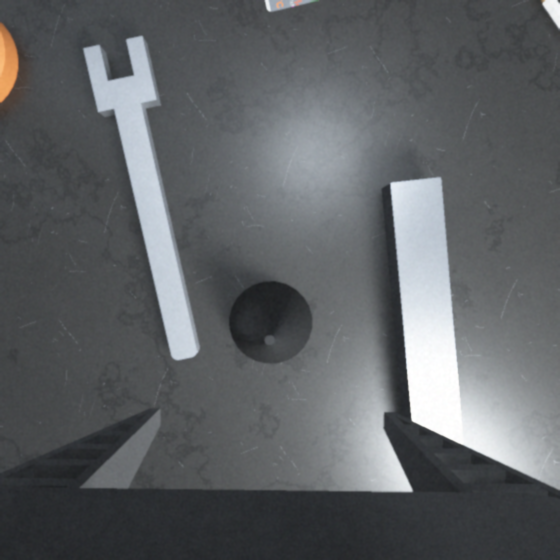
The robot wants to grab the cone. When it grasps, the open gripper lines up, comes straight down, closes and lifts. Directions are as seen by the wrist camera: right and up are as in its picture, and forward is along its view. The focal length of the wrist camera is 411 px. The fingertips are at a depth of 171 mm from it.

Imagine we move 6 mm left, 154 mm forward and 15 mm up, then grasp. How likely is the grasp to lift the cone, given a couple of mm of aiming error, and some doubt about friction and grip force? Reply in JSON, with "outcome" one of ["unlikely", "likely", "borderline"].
{"outcome": "borderline"}

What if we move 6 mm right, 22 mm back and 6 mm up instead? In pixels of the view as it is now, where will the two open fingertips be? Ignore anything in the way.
(159, 421) and (416, 425)

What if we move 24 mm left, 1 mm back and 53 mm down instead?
(100, 545) and (325, 547)

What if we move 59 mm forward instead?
(191, 381) and (357, 384)
